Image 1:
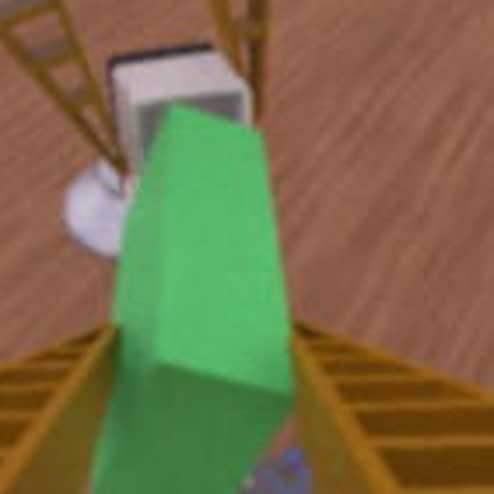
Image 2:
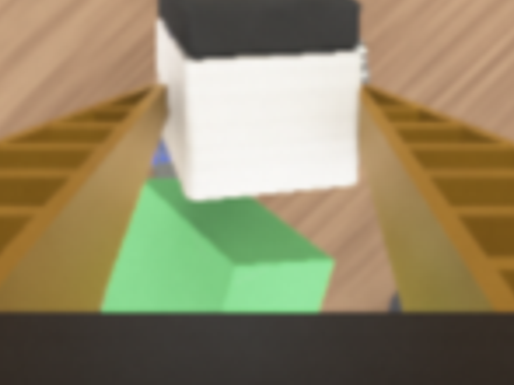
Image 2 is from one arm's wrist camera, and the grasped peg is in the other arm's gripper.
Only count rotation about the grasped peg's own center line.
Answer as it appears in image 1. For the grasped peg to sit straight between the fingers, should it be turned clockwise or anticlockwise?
anticlockwise
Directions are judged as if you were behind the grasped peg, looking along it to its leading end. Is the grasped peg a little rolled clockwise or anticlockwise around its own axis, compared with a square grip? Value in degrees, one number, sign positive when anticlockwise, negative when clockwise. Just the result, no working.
-22.4
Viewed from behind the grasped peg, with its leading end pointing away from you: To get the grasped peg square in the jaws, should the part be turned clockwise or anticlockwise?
anticlockwise
